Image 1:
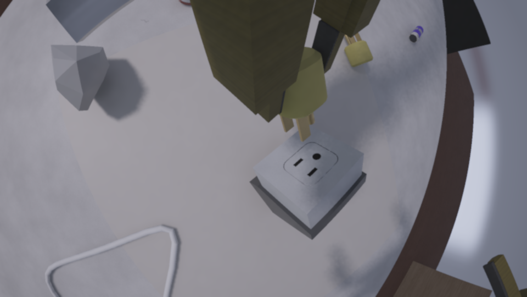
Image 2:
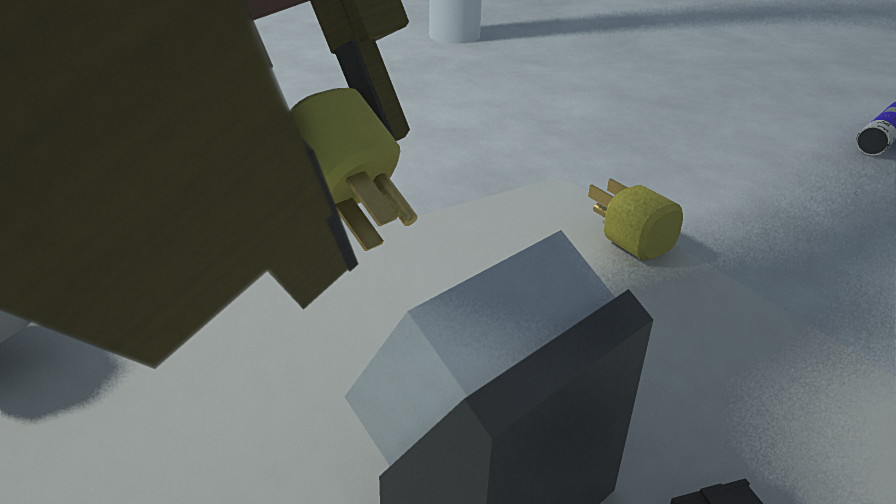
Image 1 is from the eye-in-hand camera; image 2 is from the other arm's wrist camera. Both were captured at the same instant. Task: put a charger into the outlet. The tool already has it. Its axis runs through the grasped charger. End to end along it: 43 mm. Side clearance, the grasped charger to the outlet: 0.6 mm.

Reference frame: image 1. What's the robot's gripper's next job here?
It's lined up and straight, so push it straight in.
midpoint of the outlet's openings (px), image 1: (310, 162)
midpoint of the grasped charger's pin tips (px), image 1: (303, 128)
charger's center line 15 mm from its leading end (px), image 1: (299, 106)
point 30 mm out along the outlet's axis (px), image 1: (303, 127)
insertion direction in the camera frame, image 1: [0.28, 0.68, 0.68]
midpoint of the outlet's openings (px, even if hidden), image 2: (455, 310)
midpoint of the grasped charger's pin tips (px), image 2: (396, 228)
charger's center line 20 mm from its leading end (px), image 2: (357, 175)
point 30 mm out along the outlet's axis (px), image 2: (393, 224)
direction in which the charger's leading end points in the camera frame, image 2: [0.58, 0.78, -0.25]
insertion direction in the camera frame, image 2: [0.58, 0.78, -0.24]
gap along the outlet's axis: 28.8 mm
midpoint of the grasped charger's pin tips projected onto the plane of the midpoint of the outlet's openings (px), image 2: (455, 310)
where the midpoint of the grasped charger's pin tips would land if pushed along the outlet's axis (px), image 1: (310, 161)
